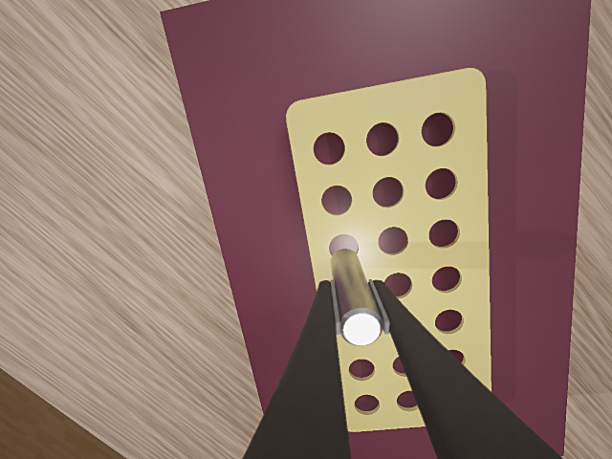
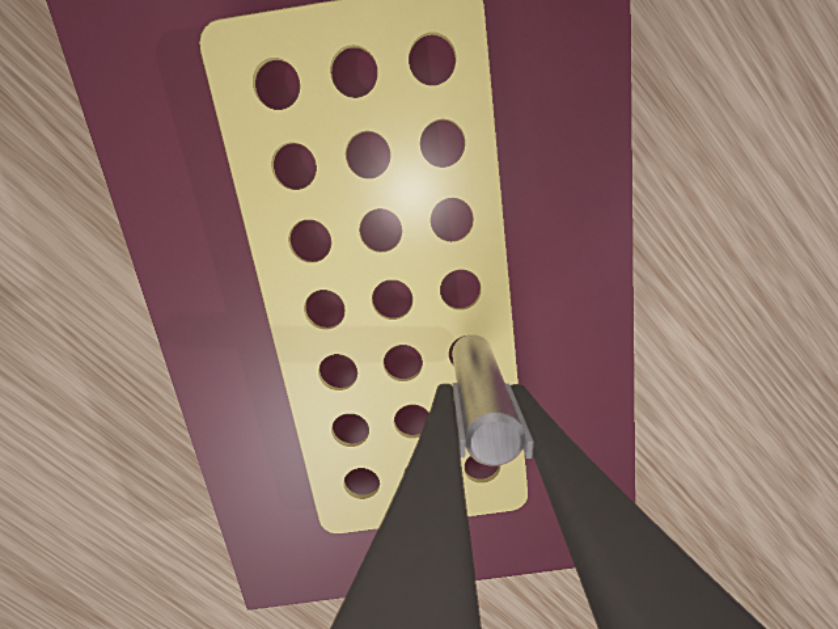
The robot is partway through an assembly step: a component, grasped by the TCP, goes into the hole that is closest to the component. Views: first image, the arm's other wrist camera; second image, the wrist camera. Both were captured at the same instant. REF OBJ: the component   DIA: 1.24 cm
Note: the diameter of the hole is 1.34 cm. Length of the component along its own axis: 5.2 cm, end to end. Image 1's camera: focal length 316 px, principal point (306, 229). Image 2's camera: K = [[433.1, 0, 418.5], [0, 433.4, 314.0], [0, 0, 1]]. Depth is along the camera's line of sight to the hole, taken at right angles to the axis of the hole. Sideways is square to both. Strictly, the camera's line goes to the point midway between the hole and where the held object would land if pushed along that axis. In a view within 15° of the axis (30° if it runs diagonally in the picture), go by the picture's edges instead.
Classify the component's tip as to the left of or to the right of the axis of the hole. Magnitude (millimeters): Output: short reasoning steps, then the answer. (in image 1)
Tip at (344, 261), hole at (343, 248)
Gap along the axis ≈ 7.2 mm
Pushed straight in, it lands at (343, 255)
Its miss has a component of 1.3 px left
Scale that way ≈ 2.21 px/mm
Offset = 1.3 / 2.21 = 0.6 mm
Answer: left, 0.6 mm
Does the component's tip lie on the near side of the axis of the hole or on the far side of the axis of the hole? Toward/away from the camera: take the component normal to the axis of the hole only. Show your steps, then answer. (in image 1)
Image 1: tip at (344, 261), hole at (343, 248)
Image 2: tip at (471, 351), hole at (468, 354)
Let g be the gap along the axis, d the offset away from image 1's camera, and s the offset to the right in image 1
s ≈ -0.6 mm
In image 1 it looks 5.6 mm out along the axis: 0.34 g + 0.94 d + 0.01 s = 5.6
In image 2 it looks -0.3 mm out along the axis: 0.38 g - 0.91 d - 0.18 s = -0.3
Solving: g = 7.1 mm, d = 3.4 mm
Answer: far side
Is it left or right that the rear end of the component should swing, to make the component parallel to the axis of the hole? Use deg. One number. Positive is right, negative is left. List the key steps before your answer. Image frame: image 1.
Tip at (344, 261)
50 mm back along its center line: (361, 326)
If it were straight, that would be at (354, 326)
The difference has a component of 6.8 px right
At about 3.55 px/mm, that's 6.8 / 3.55 = 1.9 mm
Its rear end leans asin(1.9 / 50) = 2° that way, so its tip points left
Answer: -2
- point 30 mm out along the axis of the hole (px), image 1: (348, 275)
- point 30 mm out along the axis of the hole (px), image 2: (482, 394)
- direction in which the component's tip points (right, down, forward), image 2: [0.02, -0.28, 0.96]
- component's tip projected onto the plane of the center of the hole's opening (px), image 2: (468, 344)
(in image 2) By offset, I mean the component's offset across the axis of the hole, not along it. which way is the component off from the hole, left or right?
right
